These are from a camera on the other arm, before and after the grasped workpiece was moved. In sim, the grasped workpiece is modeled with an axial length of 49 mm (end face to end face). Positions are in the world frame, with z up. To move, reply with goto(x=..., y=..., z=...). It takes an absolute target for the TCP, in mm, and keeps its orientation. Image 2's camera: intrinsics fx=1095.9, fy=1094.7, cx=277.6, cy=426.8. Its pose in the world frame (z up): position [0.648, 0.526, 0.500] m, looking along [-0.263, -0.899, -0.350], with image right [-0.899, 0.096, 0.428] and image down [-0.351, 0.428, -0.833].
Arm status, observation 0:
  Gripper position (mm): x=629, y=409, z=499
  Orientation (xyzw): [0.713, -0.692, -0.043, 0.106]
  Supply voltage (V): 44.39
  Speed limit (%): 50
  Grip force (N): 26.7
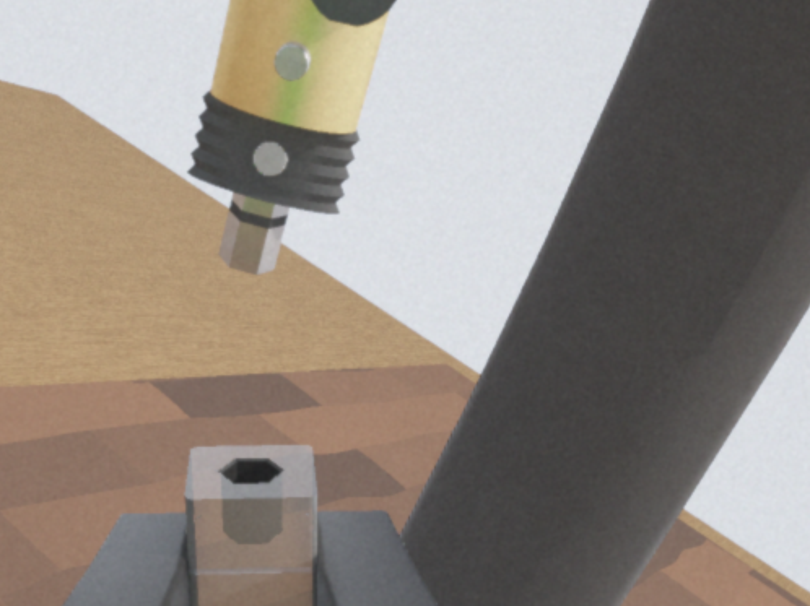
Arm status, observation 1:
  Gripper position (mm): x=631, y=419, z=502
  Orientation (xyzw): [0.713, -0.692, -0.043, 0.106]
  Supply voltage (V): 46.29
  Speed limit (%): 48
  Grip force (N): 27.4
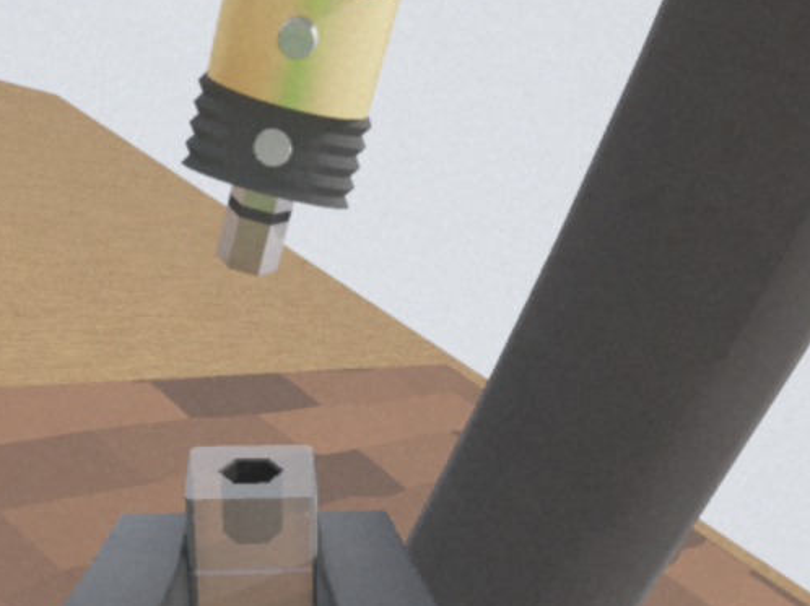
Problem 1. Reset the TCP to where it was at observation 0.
goto(x=629, y=409, z=499)
